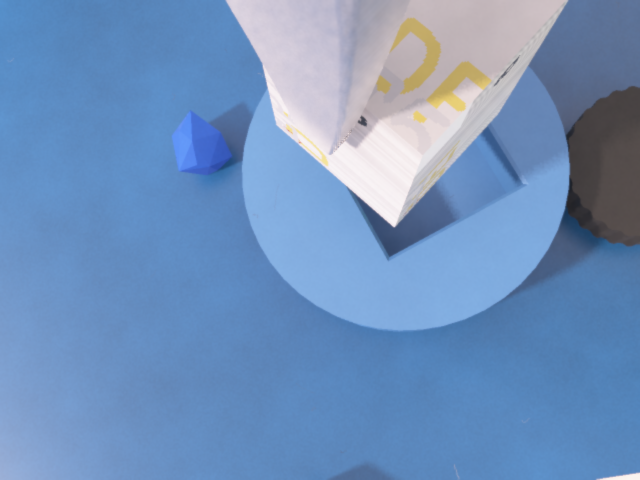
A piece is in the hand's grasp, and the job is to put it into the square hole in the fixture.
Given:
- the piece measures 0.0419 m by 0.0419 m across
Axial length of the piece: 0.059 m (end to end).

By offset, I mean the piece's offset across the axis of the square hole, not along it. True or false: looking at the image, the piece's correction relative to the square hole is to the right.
True
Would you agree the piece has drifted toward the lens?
No
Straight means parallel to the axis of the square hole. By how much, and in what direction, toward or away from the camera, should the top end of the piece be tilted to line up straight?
3.1° toward the camera
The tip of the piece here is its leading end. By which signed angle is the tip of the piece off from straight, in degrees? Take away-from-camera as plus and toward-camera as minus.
-3.1°
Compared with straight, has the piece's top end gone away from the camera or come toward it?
Away
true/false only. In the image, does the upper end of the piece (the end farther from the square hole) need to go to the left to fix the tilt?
true
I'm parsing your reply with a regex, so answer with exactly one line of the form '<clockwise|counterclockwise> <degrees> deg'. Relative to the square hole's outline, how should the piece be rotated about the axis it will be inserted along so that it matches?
clockwise 19.5 deg
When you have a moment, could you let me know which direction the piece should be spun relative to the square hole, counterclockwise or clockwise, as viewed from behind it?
Clockwise
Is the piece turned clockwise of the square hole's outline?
No.
